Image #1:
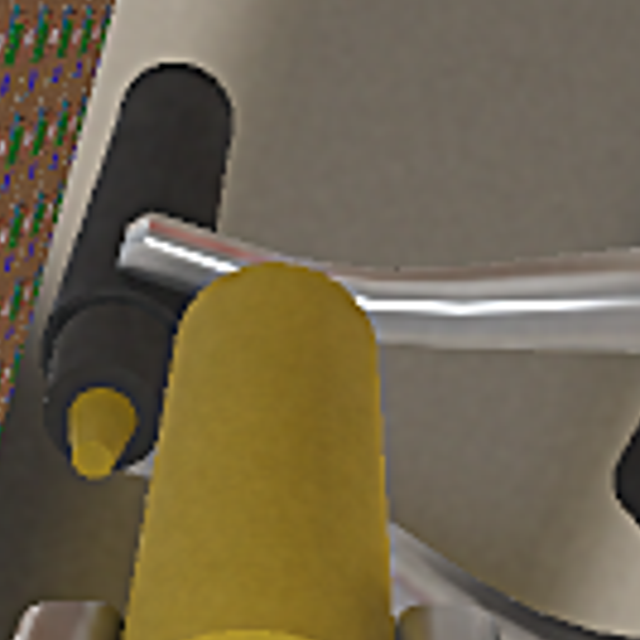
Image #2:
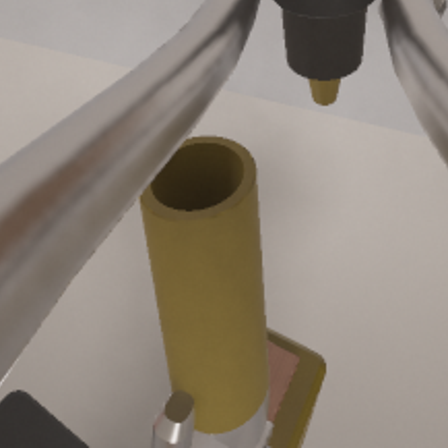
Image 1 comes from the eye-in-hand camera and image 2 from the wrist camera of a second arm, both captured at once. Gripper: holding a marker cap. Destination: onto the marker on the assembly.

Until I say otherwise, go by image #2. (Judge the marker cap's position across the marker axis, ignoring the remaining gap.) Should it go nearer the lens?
No
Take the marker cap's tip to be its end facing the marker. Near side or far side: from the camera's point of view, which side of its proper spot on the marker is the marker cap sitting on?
Near side
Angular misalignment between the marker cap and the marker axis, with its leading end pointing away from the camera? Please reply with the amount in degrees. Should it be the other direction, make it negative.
0
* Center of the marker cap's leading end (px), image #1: (275, 356)
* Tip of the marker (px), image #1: (92, 459)
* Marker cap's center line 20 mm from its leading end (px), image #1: (269, 474)
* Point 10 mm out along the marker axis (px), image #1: (78, 515)
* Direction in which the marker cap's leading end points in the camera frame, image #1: [0.03, -0.58, 0.81]
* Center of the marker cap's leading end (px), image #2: (197, 174)
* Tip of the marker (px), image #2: (324, 97)
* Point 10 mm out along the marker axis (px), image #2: (324, 143)
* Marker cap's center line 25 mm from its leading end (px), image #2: (210, 284)
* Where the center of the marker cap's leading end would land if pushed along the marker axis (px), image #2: (194, 148)
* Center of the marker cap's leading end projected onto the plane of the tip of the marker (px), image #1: (277, 330)
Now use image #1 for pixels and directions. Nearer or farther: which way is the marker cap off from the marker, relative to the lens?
Nearer
